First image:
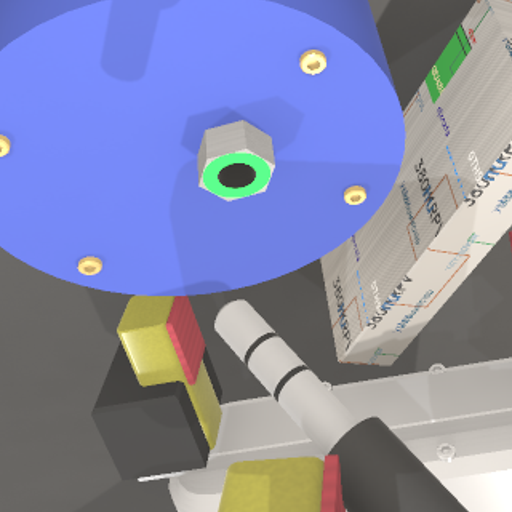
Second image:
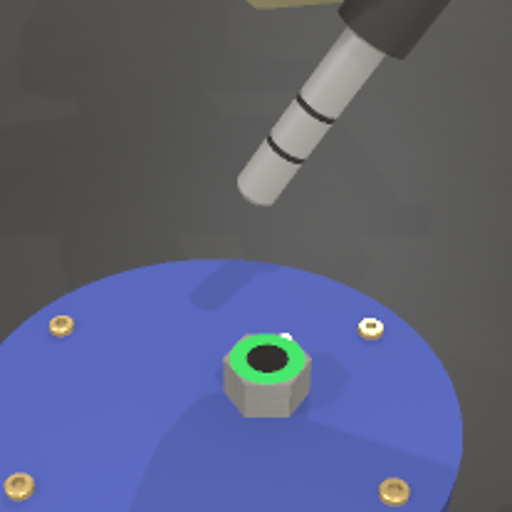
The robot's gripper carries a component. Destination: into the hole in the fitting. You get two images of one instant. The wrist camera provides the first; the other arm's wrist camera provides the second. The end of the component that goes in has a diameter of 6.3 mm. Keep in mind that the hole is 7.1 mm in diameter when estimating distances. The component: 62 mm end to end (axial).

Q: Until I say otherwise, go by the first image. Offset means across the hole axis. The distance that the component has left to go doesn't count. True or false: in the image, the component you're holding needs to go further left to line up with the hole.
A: False
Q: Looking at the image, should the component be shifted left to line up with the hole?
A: No
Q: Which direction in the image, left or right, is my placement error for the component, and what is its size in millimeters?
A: Left, 3.2 mm
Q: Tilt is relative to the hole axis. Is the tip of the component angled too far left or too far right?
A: Too far left
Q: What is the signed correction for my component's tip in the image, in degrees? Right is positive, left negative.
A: 30°
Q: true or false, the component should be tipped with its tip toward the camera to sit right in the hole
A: true
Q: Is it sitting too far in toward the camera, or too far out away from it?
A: Too far in toward the camera
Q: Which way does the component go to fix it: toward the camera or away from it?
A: Away from the camera, 1.4 mm.
